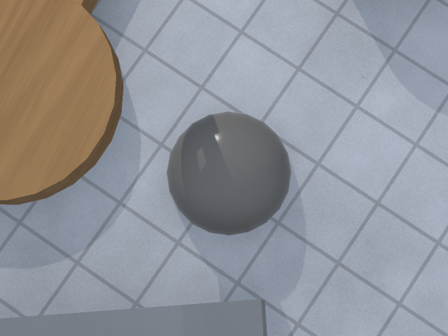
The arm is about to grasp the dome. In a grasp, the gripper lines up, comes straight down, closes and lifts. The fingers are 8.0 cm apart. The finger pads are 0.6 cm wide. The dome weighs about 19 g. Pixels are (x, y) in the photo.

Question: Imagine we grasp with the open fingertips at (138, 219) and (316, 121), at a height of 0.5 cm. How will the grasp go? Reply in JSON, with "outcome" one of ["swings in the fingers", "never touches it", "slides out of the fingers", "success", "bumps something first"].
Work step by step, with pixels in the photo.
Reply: Way in: clear.
The fingers overlap it by 1.9 cm from their tips.
Width at the pads: 4.6 cm
Once gripped, the pads press on it about 15° from head-on.
Weight: about 19 g
Center of mass: (227, 169), 0.1 cm horizontally from the middle of where it's gripped
The pads can hold that.
Answer: {"outcome": "success"}
